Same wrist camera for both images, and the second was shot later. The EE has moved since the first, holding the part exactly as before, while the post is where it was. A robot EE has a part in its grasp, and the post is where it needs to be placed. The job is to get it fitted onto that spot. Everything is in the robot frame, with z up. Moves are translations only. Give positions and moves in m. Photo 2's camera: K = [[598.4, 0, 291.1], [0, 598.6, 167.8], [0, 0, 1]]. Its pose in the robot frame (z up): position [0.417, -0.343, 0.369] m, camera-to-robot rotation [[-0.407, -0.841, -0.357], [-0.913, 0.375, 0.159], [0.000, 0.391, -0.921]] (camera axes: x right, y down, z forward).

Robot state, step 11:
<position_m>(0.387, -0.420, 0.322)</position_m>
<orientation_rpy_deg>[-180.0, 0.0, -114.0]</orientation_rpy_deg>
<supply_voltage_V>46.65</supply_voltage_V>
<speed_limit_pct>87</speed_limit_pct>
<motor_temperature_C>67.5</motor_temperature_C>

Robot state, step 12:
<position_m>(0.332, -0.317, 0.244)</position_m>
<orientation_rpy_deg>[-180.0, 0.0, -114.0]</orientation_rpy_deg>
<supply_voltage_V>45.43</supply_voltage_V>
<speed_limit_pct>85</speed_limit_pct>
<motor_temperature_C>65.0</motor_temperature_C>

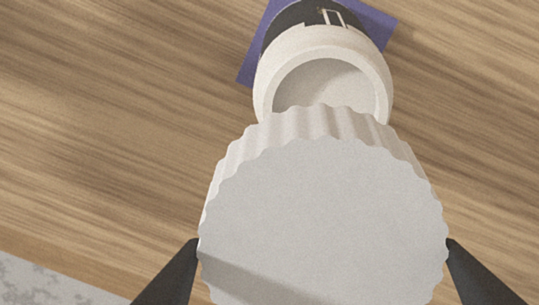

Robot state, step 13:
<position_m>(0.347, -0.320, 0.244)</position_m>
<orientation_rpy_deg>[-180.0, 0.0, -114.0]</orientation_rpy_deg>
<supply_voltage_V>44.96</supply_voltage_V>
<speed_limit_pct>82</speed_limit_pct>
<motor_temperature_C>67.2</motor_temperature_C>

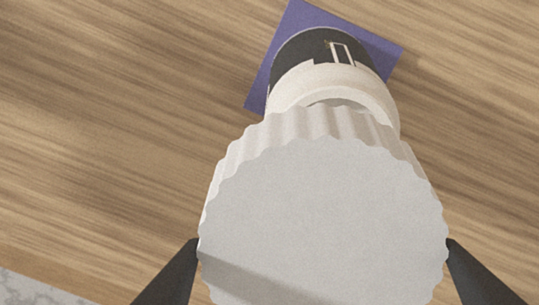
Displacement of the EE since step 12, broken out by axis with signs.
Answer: (0.015, -0.003, 0.000)

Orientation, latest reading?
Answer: [-180.0, 0.0, -114.0]

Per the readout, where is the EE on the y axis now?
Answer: -0.320
